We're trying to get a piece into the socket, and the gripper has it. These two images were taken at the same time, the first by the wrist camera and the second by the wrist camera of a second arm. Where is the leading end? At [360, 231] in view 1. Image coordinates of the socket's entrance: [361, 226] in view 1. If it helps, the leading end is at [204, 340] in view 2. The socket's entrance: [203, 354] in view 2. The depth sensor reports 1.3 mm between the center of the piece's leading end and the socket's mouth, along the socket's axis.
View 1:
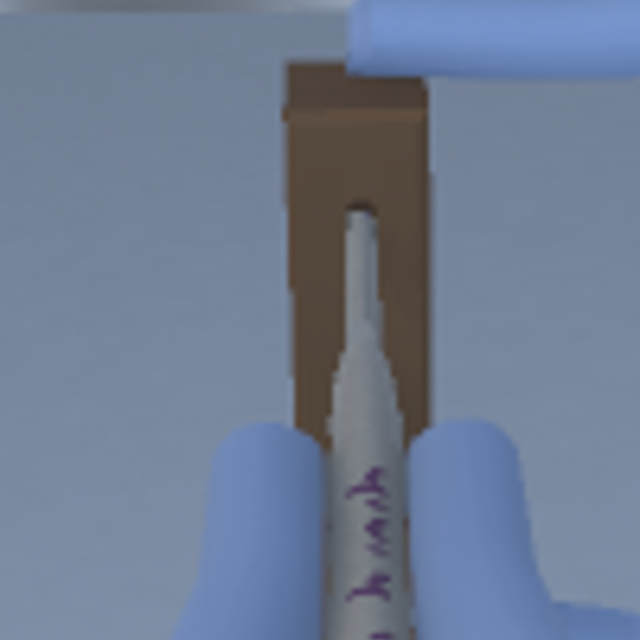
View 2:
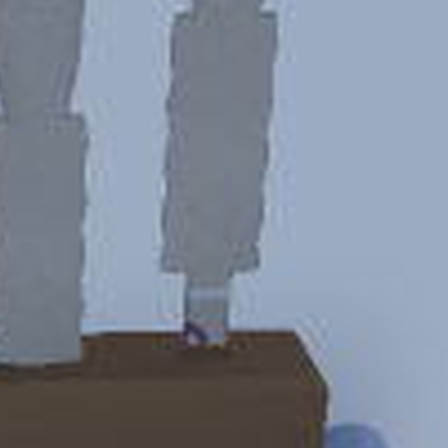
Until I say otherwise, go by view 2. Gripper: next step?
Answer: It's lined up and straight, so push it straight in.
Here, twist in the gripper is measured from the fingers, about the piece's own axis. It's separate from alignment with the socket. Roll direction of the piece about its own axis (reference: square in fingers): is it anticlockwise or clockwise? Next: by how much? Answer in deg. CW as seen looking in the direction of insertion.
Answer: Hard to tell from this view: somewhere between 22° clockwise and 11° anticlockwise. I'd look again from closer, or from another side.
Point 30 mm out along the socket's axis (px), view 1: [366, 364]
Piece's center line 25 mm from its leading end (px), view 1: [362, 345]
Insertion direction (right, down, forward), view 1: [0.00, -0.48, 0.88]
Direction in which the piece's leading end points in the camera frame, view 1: [0.00, -0.48, 0.88]
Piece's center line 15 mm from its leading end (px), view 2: [214, 183]
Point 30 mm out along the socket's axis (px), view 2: [225, 26]
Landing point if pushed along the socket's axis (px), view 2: [203, 353]
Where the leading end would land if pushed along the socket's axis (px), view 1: [360, 226]
